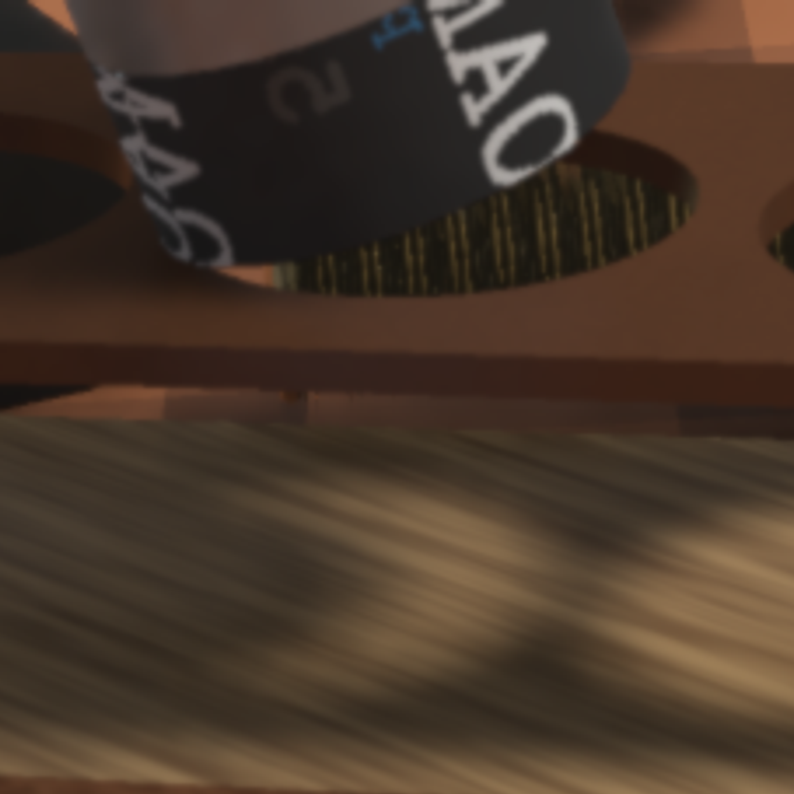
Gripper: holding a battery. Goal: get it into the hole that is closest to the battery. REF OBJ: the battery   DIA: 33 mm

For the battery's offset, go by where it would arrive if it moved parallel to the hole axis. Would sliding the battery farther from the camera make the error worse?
No
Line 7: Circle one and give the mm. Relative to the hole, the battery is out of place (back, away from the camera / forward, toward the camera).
Forward, toward the camera, 2 mm
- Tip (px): (395, 149)
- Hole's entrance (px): (436, 204)
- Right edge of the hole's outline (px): (698, 186)
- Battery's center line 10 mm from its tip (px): (342, 10)
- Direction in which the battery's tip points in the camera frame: [0.34, 0.81, 0.48]
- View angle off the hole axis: 71 degrees
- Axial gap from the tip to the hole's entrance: 5 mm
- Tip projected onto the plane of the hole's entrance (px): (399, 215)
